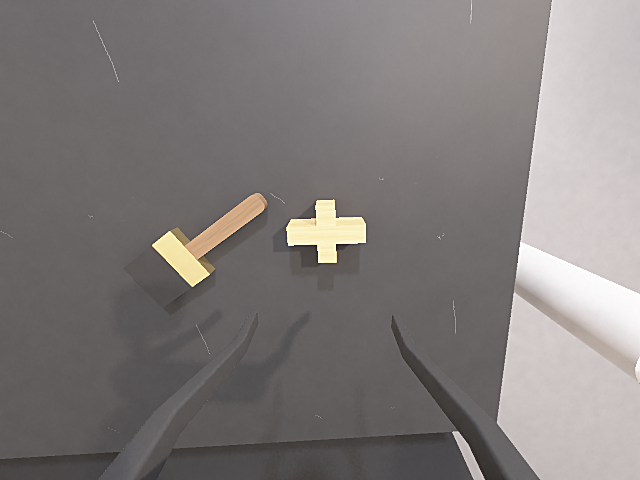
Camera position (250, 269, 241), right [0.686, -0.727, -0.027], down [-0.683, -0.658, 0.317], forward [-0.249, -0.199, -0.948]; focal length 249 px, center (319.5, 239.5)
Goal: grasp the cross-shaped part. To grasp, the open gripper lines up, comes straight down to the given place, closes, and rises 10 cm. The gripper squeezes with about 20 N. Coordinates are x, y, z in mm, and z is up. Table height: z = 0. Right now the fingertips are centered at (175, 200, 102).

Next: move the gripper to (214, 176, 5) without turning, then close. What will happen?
A finger hits the cross-shaped part on the way in.

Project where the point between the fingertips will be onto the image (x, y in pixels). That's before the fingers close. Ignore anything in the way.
(368, 250)

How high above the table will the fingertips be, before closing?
5 mm

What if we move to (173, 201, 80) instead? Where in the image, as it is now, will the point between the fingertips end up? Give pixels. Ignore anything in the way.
(321, 302)

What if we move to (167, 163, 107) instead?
(355, 363)

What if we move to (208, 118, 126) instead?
(459, 392)

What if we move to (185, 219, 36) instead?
(317, 254)
